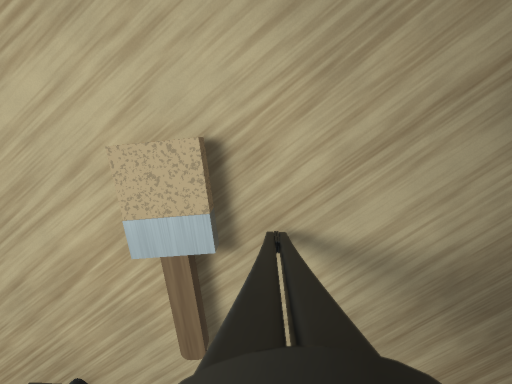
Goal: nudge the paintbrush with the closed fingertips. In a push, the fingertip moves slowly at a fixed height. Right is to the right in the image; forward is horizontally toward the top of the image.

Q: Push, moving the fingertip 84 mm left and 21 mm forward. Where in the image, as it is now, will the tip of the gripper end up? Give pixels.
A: [142, 202]

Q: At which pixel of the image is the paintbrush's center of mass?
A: [174, 238]

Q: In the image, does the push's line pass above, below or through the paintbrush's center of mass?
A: Above it

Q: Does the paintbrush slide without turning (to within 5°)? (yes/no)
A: no

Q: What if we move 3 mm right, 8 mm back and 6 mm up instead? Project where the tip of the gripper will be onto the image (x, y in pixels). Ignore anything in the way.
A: [281, 253]
